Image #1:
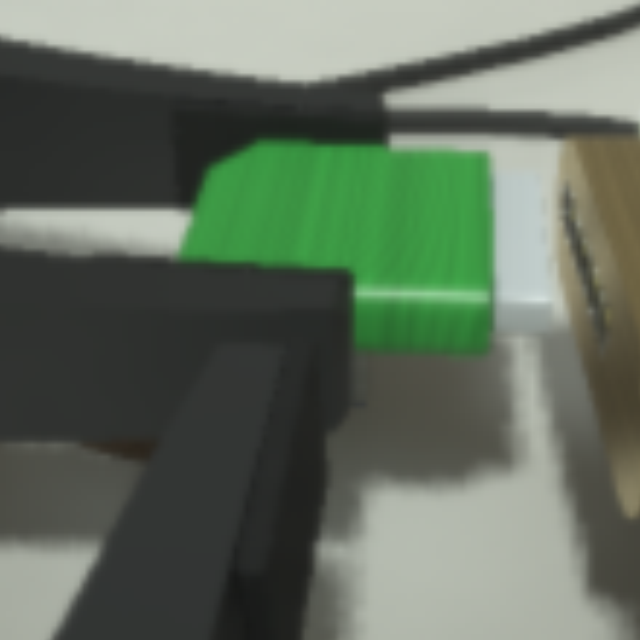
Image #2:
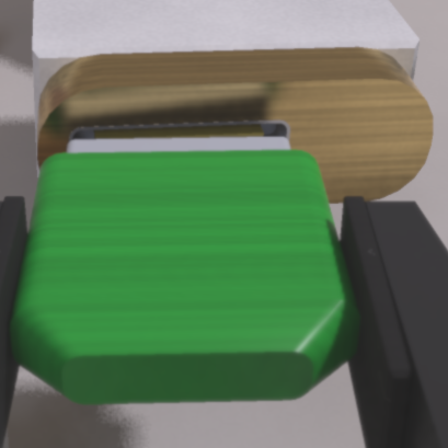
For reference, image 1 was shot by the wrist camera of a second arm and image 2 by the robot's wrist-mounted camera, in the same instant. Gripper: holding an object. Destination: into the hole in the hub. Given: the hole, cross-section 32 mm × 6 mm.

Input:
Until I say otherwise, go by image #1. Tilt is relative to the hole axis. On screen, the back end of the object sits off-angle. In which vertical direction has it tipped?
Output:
Up

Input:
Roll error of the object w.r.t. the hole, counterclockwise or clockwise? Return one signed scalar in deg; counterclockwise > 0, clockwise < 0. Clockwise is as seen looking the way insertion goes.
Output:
+2

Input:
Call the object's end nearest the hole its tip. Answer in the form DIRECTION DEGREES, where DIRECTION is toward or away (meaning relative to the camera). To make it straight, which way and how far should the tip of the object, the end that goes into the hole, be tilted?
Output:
away 5

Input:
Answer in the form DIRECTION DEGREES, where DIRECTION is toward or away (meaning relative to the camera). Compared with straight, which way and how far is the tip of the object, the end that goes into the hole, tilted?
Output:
toward 5

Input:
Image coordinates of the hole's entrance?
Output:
(583, 260)

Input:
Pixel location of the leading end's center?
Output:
(544, 248)

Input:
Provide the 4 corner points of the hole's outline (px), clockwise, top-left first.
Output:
(564, 175), (609, 314), (604, 357), (561, 215)

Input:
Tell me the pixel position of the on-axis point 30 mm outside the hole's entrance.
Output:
(338, 264)

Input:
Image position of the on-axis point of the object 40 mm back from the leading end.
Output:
(219, 235)

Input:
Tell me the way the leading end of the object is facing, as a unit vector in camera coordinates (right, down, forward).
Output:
[1.00, 0.04, 0.05]

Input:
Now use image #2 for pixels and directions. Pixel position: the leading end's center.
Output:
(178, 154)

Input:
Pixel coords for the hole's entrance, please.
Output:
(180, 143)

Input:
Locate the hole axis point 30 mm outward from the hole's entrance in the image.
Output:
(211, 275)

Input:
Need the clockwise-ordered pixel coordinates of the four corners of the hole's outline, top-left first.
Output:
(72, 130), (287, 122), (284, 156), (73, 165)

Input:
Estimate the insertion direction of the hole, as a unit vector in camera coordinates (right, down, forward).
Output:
[-0.13, -0.44, 0.89]

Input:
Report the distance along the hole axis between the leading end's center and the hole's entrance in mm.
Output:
4.8 mm

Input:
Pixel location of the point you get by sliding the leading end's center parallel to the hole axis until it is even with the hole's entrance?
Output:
(174, 136)

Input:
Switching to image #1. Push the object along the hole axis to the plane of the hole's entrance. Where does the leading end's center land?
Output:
(582, 247)

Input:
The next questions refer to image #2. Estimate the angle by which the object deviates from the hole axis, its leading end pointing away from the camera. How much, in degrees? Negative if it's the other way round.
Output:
+1
